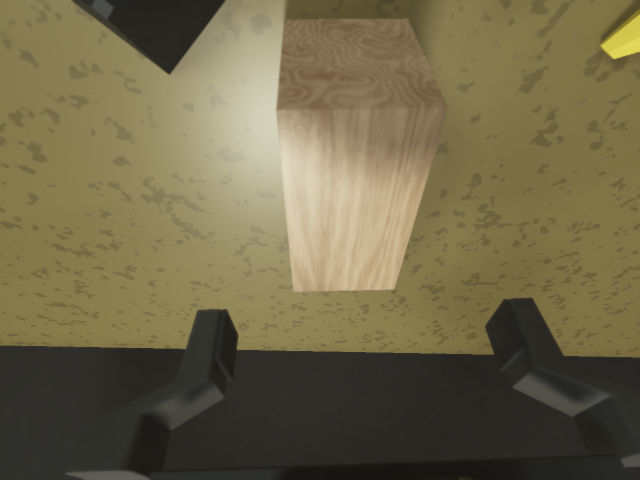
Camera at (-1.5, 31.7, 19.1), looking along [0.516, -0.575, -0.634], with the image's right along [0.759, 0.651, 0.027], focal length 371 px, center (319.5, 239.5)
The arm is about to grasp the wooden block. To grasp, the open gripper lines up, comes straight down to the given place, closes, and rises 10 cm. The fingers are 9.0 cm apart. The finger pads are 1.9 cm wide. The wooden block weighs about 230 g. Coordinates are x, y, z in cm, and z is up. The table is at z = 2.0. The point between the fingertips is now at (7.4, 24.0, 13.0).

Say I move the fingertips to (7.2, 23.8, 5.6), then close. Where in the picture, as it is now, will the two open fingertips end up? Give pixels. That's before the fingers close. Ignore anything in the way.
(247, 180) and (436, 173)

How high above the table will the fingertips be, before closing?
3.6 cm

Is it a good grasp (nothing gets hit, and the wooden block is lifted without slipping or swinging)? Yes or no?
Yes

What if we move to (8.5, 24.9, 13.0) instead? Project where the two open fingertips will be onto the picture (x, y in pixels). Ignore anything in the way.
(276, 321) and (535, 312)

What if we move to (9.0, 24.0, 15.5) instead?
(267, 403) and (542, 393)
